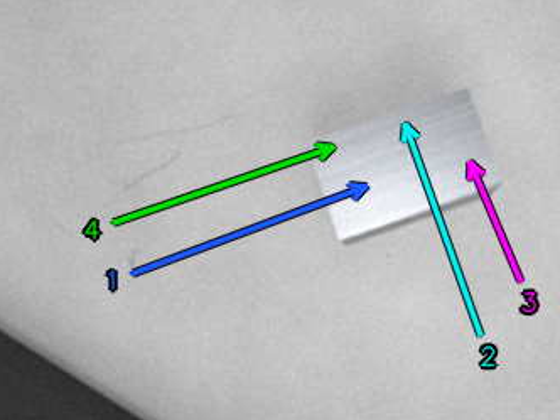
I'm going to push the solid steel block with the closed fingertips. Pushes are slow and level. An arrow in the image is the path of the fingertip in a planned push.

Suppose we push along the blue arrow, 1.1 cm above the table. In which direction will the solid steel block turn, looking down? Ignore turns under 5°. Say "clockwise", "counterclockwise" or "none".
none
